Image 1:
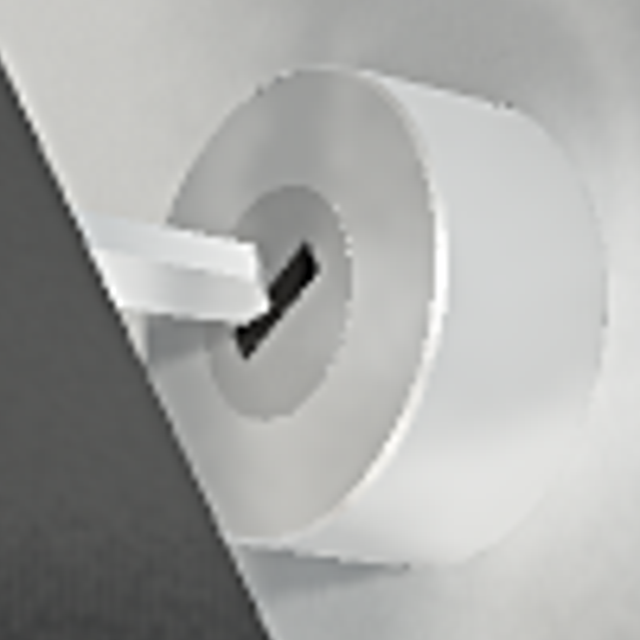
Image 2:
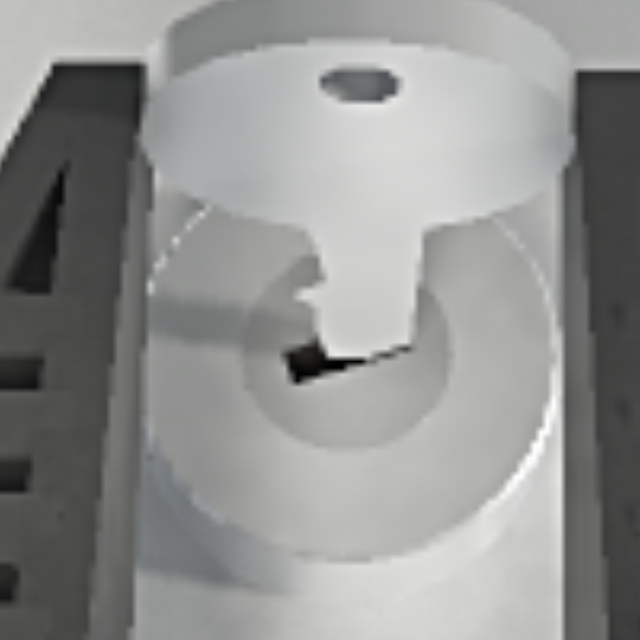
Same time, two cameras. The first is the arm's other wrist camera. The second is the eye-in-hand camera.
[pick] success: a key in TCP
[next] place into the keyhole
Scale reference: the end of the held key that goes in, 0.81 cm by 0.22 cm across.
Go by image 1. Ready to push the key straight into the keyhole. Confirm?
No. Twist the key 20° counterclockwise, as seen from its back end. Then slide it straight in.
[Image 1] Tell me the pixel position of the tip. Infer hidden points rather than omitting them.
(256, 298)
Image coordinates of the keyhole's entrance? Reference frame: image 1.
(275, 302)
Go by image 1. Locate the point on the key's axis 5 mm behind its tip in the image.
(185, 284)
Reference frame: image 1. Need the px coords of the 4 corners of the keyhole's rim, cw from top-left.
(307, 239), (321, 270), (244, 364), (232, 333)
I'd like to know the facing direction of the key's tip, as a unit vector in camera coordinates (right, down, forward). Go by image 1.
[0.90, 0.16, 0.40]
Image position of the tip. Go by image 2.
(347, 342)
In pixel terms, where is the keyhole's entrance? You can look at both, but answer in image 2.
(347, 350)
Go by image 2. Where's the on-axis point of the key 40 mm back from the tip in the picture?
(360, 58)
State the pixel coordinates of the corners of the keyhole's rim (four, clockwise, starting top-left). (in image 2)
(281, 352), (400, 315), (412, 348), (293, 385)
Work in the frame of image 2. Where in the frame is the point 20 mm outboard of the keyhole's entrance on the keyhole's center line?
(352, 231)
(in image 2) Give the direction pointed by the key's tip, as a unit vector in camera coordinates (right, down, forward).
[-0.03, 0.40, 0.91]
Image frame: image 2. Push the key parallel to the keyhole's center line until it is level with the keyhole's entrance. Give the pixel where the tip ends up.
(347, 349)
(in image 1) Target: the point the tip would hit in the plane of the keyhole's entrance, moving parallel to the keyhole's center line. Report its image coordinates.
(275, 301)
